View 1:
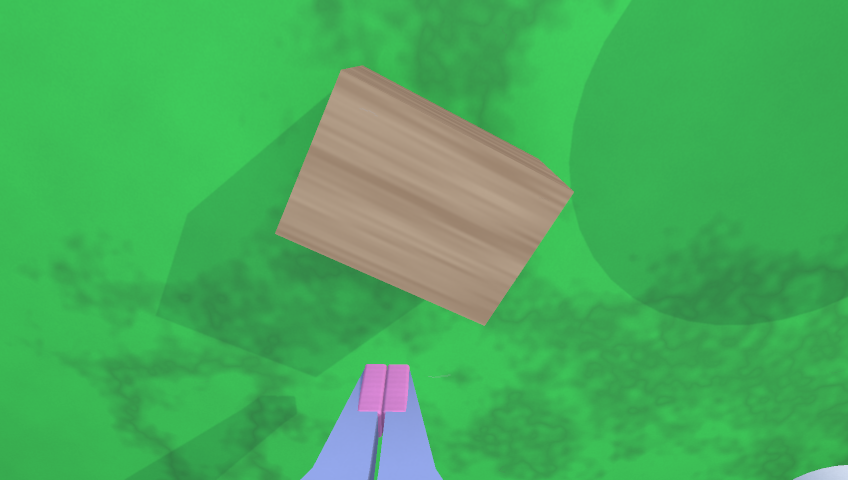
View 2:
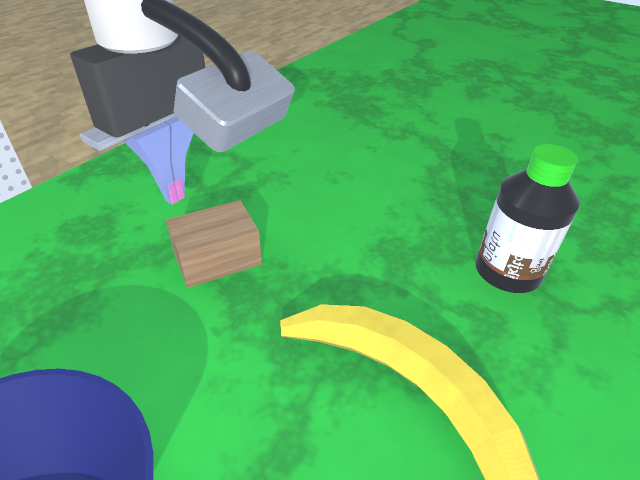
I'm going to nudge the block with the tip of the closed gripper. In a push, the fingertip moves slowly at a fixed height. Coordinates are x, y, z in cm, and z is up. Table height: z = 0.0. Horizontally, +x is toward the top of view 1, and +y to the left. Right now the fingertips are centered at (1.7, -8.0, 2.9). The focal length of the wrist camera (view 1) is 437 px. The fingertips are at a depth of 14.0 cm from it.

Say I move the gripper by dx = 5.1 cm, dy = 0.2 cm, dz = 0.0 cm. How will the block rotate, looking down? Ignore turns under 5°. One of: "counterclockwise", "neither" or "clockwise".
clockwise

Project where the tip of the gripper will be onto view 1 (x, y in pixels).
(374, 228)

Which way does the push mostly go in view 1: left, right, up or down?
up

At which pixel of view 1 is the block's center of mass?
(421, 192)

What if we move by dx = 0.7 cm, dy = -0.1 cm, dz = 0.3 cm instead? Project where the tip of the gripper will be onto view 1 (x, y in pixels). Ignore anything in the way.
(389, 366)

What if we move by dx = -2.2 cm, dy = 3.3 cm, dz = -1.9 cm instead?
(306, 387)

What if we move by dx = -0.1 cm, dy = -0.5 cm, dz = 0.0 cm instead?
(403, 379)

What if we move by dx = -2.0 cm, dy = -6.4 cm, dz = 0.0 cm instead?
(580, 422)

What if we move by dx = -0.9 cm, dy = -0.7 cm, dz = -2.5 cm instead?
(411, 351)
